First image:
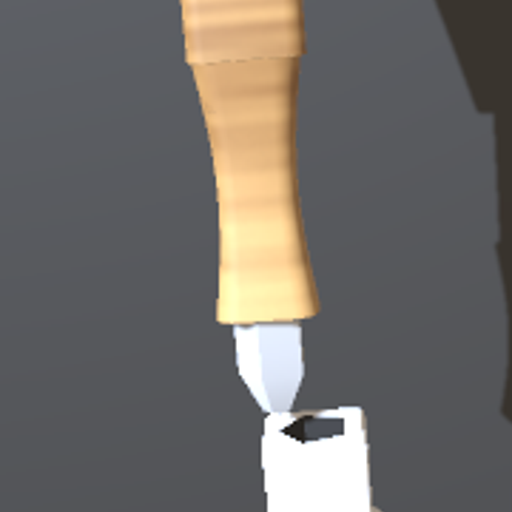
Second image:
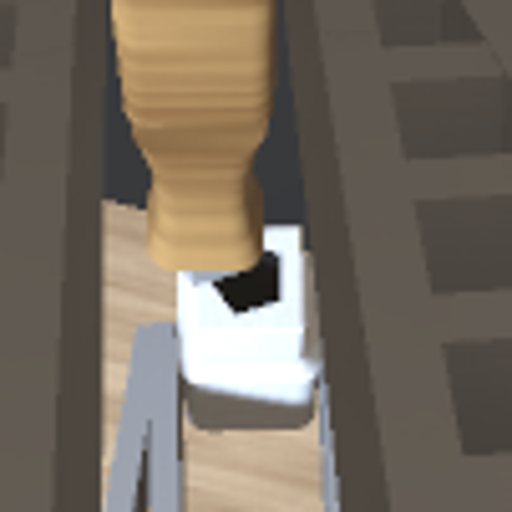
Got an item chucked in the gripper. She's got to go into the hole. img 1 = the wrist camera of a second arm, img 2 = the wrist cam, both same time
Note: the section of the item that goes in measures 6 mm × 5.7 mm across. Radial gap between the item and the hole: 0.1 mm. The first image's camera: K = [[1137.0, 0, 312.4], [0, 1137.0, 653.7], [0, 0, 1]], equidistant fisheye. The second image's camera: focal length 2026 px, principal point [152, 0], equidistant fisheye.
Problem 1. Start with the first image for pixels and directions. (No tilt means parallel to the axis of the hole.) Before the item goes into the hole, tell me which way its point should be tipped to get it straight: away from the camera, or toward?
Away
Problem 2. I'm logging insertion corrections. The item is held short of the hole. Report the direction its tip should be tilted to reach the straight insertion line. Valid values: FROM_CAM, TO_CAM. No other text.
FROM_CAM
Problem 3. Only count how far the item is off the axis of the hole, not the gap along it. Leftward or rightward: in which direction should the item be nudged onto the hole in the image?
Rightward
